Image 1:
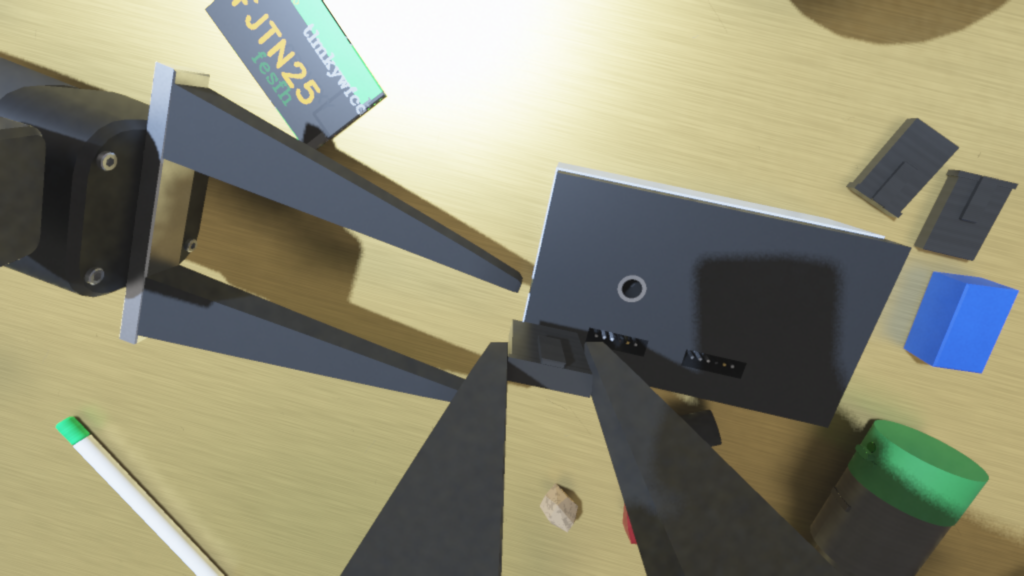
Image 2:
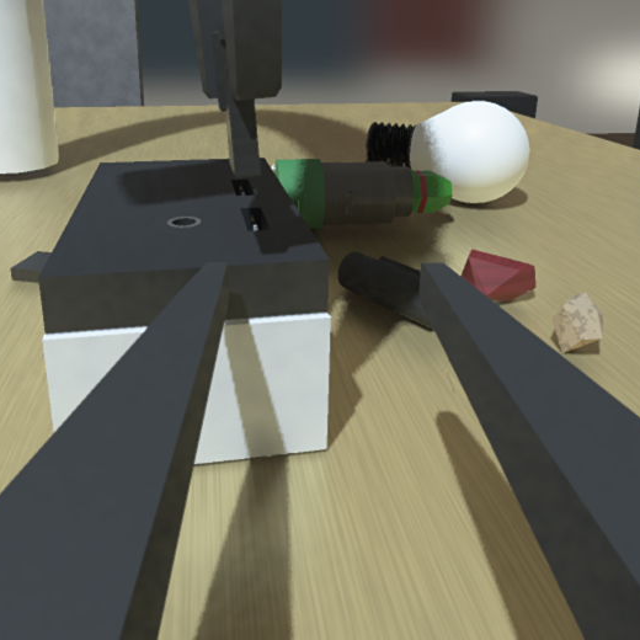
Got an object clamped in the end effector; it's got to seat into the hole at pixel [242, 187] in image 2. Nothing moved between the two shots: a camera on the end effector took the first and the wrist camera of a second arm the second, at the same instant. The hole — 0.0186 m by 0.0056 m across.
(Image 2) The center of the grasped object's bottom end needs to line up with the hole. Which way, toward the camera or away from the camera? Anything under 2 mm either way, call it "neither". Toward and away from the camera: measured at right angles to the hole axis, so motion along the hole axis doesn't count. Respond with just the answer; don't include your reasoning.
away
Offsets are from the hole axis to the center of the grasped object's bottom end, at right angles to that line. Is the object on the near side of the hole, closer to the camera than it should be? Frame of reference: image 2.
Yes
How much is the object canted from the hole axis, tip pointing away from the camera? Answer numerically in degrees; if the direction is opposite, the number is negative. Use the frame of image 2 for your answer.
-5
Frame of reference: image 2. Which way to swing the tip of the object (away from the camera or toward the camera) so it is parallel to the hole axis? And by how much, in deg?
away, 5°
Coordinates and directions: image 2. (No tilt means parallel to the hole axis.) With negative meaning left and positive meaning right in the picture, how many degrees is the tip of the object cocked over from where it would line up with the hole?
4°
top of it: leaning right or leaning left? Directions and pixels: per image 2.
left
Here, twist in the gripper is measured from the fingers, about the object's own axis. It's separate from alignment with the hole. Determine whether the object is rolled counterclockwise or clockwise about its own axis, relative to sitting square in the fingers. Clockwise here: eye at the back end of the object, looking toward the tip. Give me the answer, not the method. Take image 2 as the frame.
clockwise
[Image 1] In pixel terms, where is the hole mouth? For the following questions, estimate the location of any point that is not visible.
(713,364)
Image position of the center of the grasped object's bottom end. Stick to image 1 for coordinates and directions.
(542,334)
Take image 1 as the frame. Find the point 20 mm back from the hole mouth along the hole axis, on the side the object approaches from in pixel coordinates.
(734,397)
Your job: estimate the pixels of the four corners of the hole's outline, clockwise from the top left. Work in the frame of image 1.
(686,349), (747,362), (740,379), (680,365)
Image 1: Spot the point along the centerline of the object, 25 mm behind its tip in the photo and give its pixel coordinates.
(548,372)
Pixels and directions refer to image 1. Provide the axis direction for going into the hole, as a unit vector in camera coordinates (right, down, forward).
[0.11, -0.29, 0.95]
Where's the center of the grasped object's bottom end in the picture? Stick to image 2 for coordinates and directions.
(244,170)
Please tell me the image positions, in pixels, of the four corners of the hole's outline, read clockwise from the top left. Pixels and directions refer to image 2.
(230,179), (248,179), (255,195), (236,196)
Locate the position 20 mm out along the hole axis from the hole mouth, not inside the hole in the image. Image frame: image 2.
(241,121)
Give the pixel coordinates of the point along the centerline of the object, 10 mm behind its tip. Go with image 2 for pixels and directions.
(240,121)
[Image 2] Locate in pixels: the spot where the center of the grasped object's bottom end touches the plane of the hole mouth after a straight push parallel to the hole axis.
(245,253)
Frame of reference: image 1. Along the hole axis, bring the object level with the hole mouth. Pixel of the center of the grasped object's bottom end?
(545,311)
